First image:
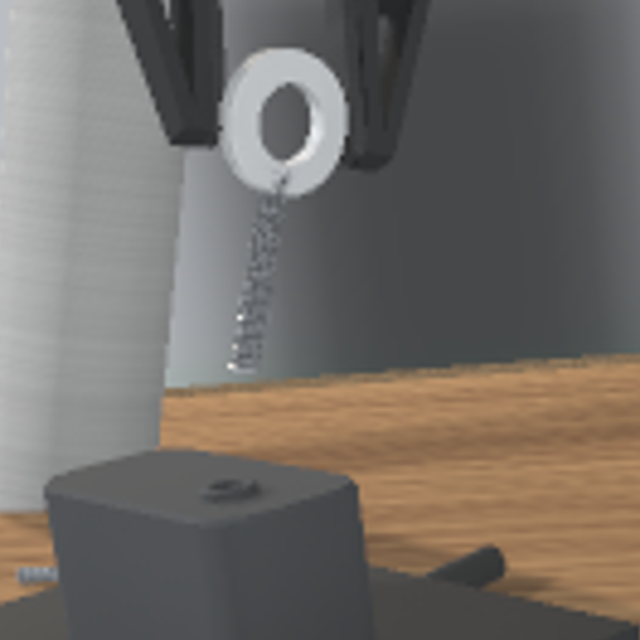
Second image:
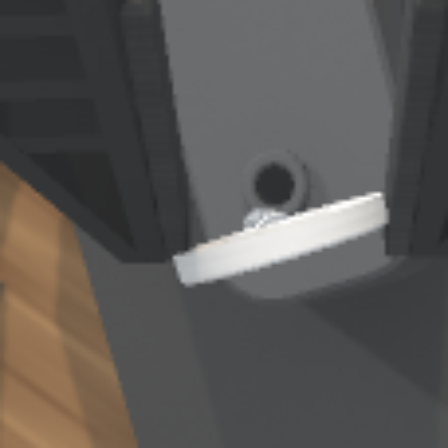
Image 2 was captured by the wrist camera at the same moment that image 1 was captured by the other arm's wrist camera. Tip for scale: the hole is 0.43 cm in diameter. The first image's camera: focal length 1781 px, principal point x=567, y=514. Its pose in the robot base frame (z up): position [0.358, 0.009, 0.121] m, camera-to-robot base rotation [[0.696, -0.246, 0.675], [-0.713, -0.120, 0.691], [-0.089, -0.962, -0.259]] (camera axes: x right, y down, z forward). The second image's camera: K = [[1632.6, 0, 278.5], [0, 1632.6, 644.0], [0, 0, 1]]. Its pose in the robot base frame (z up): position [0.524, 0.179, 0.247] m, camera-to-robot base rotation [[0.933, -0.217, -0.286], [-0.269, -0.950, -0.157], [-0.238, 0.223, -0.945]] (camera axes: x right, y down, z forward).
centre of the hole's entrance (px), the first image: x=228, y=484
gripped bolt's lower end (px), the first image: x=244, y=371
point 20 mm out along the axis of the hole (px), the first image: x=206, y=330
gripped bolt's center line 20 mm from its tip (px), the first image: x=270, y=211
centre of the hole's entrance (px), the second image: x=274, y=186
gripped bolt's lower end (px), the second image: x=262, y=229
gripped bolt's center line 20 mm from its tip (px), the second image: x=274, y=235
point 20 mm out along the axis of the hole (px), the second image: x=224, y=177
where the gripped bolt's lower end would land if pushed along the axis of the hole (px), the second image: x=296, y=231
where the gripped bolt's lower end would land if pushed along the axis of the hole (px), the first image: x=260, y=486
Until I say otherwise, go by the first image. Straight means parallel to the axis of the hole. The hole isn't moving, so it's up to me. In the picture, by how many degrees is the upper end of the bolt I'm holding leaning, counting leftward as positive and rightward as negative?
-17°
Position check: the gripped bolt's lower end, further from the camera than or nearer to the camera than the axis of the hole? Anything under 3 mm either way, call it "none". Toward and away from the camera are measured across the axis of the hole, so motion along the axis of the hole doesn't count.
nearer
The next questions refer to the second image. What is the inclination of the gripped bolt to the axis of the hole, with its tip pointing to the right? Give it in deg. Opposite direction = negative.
-17
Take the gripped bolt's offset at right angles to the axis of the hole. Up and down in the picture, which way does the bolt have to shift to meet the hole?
Up
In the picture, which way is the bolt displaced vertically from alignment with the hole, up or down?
Down
